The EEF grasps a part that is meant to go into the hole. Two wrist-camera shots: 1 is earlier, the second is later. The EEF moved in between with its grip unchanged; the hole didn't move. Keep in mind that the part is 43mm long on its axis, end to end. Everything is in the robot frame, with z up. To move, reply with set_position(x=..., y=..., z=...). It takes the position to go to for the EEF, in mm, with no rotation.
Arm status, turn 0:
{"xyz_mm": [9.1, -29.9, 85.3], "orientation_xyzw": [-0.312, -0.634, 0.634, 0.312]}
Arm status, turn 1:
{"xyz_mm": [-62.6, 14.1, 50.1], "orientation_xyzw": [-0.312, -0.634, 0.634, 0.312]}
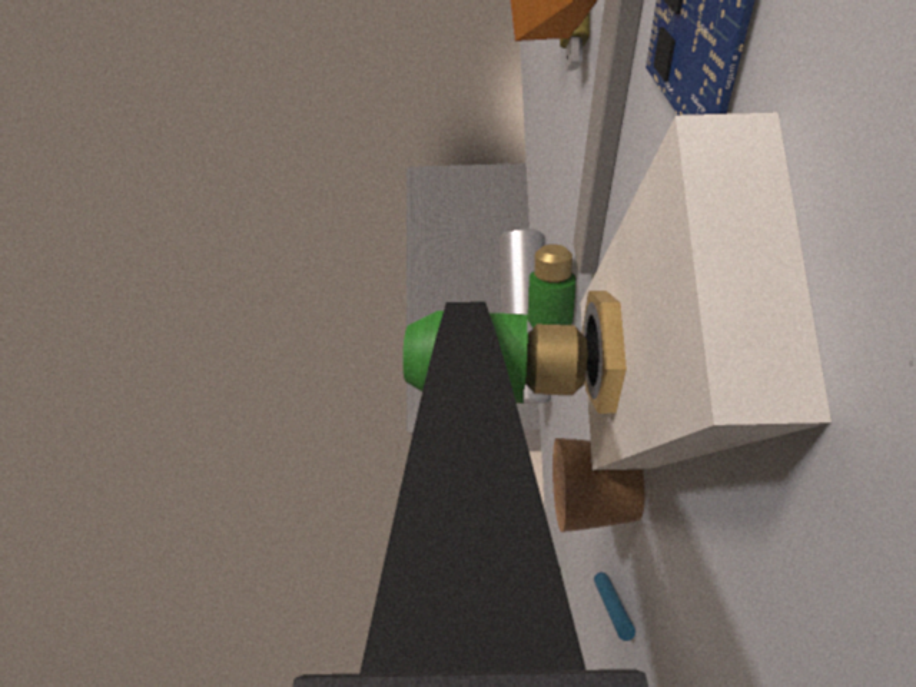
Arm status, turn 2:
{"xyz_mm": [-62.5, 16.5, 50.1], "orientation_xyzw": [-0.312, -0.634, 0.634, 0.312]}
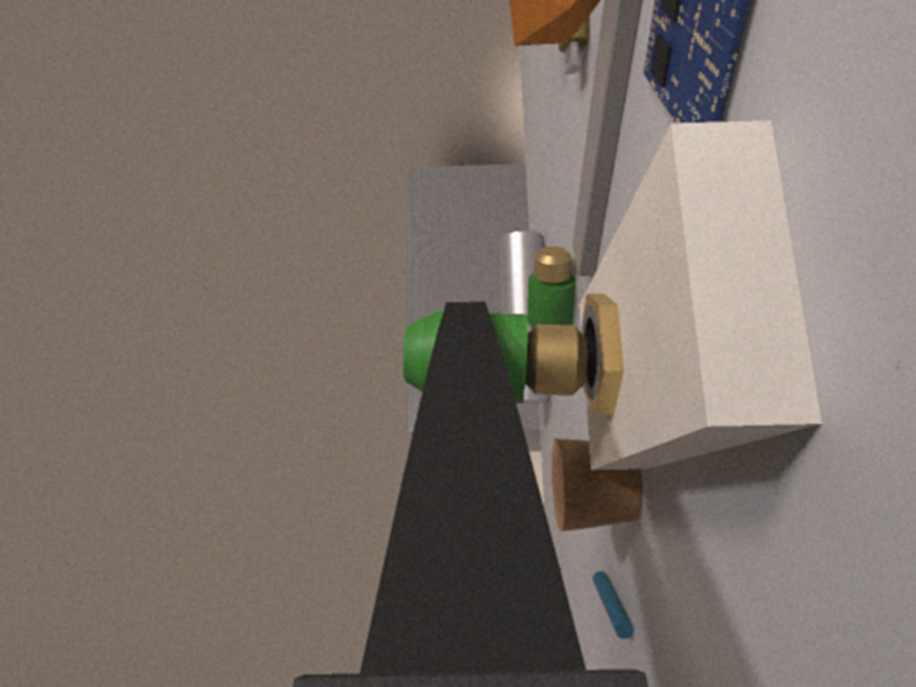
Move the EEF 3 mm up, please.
set_position(x=-62.5, y=16.5, z=53.1)
